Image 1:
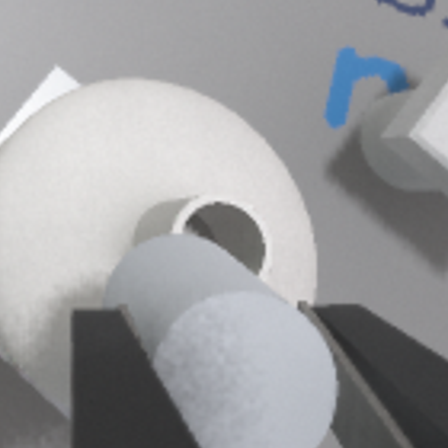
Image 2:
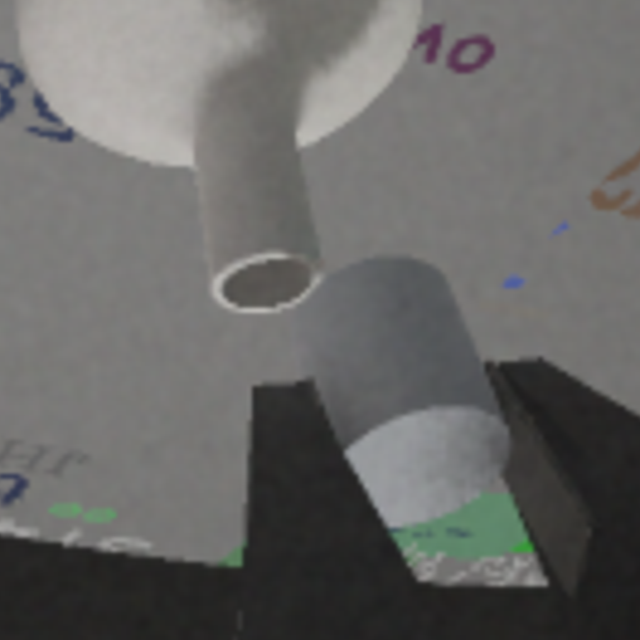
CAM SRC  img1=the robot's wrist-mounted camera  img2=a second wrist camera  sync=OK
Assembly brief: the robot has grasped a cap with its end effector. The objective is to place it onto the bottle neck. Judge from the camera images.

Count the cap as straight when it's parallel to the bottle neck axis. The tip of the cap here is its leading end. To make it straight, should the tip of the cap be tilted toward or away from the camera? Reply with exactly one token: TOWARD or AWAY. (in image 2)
TOWARD

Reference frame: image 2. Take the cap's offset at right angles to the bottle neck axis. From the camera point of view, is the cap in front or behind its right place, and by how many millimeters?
In front, 3.9 mm

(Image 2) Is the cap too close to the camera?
Yes.

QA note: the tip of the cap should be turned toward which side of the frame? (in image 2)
Right

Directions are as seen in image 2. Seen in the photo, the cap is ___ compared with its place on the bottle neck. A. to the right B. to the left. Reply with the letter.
A

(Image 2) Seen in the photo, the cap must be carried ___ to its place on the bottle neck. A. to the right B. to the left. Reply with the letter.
B
